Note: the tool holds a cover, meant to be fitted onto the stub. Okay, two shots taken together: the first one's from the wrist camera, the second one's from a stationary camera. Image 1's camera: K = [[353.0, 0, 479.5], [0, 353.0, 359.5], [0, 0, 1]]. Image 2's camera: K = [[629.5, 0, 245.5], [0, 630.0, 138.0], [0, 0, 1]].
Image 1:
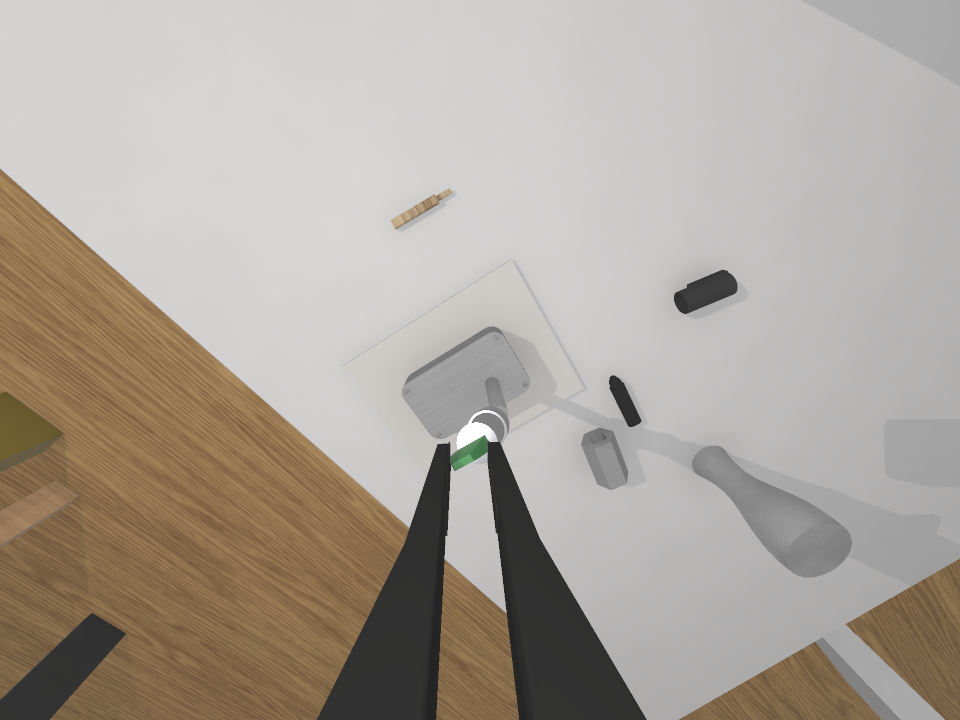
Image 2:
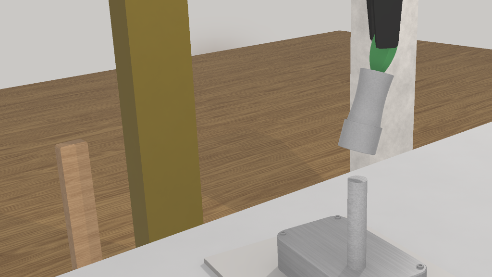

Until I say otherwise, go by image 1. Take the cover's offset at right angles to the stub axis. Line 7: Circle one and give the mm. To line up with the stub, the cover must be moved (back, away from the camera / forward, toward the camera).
Back, away from the camera, 1.3 mm

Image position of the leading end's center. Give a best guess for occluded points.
x=491, y=424

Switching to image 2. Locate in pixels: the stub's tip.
x=357, y=179

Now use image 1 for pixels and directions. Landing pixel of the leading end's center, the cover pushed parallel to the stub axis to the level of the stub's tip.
x=489, y=413

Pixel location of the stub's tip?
x=499, y=413

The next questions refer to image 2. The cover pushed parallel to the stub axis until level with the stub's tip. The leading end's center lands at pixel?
x=356, y=174

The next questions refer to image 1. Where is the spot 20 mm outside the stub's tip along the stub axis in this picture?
x=503, y=428

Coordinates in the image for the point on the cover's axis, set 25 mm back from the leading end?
x=484, y=434

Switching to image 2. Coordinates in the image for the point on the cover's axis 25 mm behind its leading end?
x=368, y=106

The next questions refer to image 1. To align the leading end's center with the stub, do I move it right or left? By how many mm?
6.2 mm right

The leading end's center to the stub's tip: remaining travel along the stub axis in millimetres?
14.8 mm

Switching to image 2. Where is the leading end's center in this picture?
x=356, y=149

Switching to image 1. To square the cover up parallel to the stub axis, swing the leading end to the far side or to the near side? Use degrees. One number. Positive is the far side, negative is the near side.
-18.2

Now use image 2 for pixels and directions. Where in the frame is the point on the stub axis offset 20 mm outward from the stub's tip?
x=357, y=144
